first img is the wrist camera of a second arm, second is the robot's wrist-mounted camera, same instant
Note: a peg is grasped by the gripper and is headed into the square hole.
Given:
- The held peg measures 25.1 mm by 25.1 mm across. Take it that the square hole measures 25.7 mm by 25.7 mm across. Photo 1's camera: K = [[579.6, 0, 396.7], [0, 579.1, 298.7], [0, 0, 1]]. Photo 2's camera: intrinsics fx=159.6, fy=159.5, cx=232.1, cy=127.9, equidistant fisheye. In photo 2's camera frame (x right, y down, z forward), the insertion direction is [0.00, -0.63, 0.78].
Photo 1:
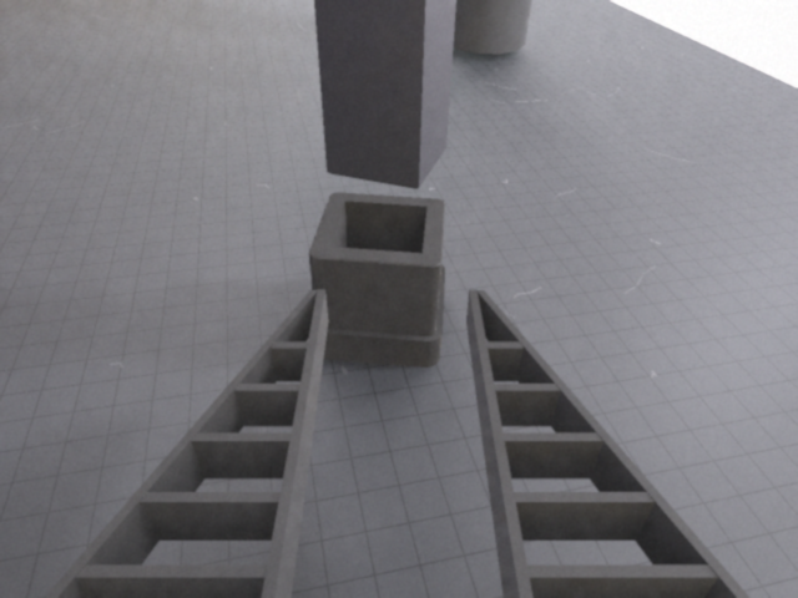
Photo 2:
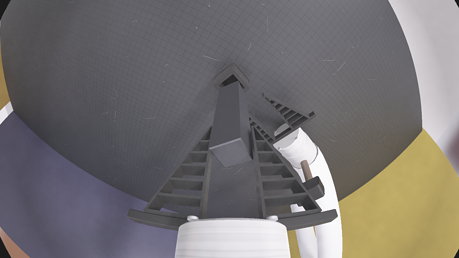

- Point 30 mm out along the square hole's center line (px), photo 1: (382, 127)
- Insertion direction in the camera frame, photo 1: [-0.02, 0.77, 0.63]
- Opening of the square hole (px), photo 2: (231, 86)
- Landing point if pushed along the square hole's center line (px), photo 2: (233, 86)

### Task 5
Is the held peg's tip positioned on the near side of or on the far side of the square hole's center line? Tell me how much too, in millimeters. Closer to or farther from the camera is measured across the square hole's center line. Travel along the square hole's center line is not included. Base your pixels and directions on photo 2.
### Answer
Near side, 0.7 mm

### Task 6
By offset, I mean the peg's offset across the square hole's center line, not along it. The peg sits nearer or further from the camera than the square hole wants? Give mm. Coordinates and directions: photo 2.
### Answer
Nearer, 0.7 mm.

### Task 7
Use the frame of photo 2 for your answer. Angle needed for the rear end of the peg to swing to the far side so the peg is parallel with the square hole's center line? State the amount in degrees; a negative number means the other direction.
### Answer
0
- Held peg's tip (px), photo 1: (388, 162)
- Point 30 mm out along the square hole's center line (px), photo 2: (231, 96)

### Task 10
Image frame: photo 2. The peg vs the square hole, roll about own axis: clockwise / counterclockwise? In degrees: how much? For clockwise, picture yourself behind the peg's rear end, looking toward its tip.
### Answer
Clockwise, 14°

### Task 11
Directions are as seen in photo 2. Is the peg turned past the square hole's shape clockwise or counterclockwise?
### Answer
clockwise
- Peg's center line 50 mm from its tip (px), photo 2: (232, 115)
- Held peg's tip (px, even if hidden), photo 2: (233, 92)
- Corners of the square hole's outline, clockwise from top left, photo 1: (345, 200), (427, 206), (422, 253), (330, 246)

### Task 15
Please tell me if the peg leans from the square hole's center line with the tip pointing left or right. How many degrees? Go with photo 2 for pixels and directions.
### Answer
Right, 1°
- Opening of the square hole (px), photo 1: (381, 225)

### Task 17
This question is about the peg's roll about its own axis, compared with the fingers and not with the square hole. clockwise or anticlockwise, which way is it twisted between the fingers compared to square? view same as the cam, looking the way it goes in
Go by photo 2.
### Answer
anticlockwise

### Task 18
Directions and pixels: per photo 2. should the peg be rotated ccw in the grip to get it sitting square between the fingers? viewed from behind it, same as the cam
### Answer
no
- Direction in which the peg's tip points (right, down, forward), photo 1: [-0.01, 0.78, 0.63]
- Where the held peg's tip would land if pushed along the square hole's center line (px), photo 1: (387, 227)

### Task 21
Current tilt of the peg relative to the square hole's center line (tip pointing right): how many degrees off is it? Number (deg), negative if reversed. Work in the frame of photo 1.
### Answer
1
